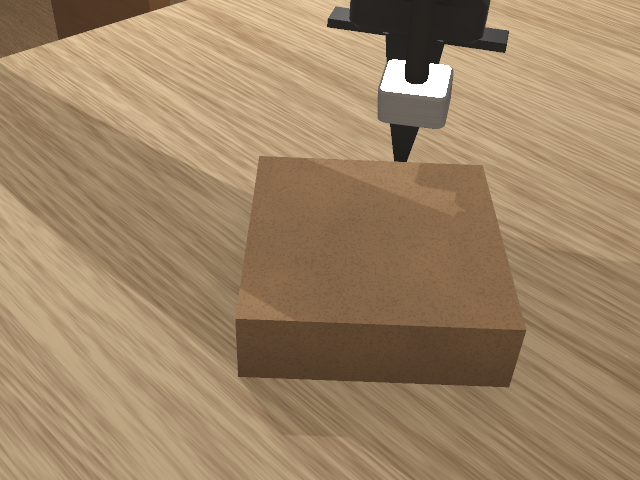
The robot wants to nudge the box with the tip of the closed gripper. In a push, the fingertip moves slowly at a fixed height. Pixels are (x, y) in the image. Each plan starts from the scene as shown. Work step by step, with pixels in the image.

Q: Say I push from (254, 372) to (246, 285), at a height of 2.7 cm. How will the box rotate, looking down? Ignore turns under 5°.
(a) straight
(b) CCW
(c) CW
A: Center of mass: (372, 260)
Looking along the push, its line passes 7.9 cm left of the center of mass.
Pushing on the left turns it clockwise.
Answer: c

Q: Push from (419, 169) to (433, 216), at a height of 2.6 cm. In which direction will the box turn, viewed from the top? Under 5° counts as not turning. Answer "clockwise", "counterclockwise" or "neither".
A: Center of mass: (372, 260)
Looking along the push, its line passes 4.6 cm left of the center of mass.
Pushing on the left turns it clockwise.
Answer: clockwise

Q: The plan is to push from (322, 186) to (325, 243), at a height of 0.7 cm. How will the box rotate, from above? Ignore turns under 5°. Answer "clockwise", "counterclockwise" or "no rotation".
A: Center of mass: (372, 260)
Looking along the push, its line passes 2.7 cm right of the center of mass.
Pushing on the right turns it counterclockwise.
Answer: counterclockwise

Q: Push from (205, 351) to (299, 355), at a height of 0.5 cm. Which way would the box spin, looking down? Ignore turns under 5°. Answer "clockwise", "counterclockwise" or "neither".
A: Center of mass: (372, 260)
Looking along the push, its line passes 6.4 cm right of the center of mass.
Pushing on the right turns it counterclockwise.
Answer: counterclockwise

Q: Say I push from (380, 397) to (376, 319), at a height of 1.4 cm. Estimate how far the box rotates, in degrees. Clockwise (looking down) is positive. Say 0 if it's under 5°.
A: Center of mass: (372, 260)
Looking along the push, its line passes 0.2 cm right of the center of mass.
That leaves almost no lever to turn it.
Answer: 0

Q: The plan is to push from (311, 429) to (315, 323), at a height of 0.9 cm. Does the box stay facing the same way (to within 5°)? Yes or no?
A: Center of mass: (372, 260)
Looking along the push, its line passes 3.4 cm left of the center of mass.
Pushing on the left turns it clockwise.
Answer: No

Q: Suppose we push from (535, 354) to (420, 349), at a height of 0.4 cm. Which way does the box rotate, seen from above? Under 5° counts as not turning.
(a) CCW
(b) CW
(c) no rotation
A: Center of mass: (372, 260)
Looking along the push, its line passes 5.6 cm left of the center of mass.
Pushing on the left turns it clockwise.
Answer: b

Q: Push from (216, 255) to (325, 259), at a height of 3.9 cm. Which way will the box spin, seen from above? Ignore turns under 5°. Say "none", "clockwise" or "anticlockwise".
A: Center of mass: (372, 260)
Looking along the push, its line passes 1.9 cm right of the center of mass.
Pushing on the right turns it counterclockwise.
Answer: anticlockwise
